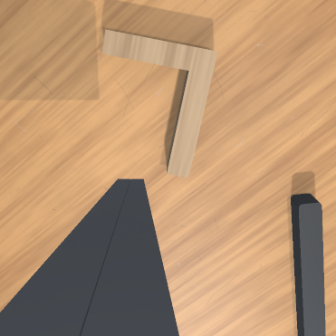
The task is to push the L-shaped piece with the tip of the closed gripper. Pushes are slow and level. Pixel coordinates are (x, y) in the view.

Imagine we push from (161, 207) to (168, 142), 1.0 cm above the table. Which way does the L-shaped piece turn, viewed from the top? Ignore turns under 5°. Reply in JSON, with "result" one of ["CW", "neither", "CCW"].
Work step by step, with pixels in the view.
In the view, it goes mostly up.
The center of mass is at (173, 88).
The push's line passes through the center of mass.
Pushing up, through the center of mass, slides it with almost no turn.
Answer: {"result": "neither"}
